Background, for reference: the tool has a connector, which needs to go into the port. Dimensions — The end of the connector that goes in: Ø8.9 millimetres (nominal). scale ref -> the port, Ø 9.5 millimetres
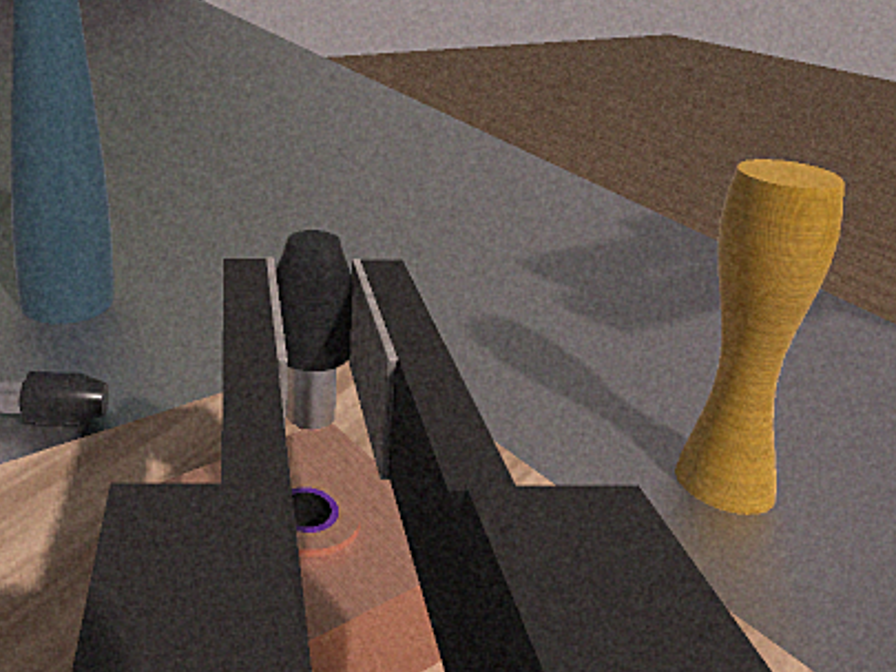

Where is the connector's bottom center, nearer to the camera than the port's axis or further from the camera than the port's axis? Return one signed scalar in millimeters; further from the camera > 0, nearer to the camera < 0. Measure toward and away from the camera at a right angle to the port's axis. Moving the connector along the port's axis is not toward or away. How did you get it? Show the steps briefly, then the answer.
Bottom at (310, 420), port at (306, 509)
Gap along the axis ≈ 20.8 mm
Pushed straight in, it lands at (307, 516)
Its miss has a component of 7.1 px nearer to the camera
Scale that way ≈ 3.74 px/mm
Offset = 7.1 / 3.74 = 1.9 mm
Final answer: -1.9

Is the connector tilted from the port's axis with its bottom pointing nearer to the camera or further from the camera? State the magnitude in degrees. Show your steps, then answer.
If it were straight, the connector would be seen about 55° from end-on
It's seen about 56° from end-on
Its rear end leans 56 - 55 = 1° further from the camera, so its bottom points nearer to the camera
Final answer: Nearer, 1°

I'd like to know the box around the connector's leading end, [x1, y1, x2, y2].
[293, 411, 327, 431]

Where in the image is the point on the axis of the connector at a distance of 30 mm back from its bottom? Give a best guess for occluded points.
(313, 266)

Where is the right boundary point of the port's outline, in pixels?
(331, 511)
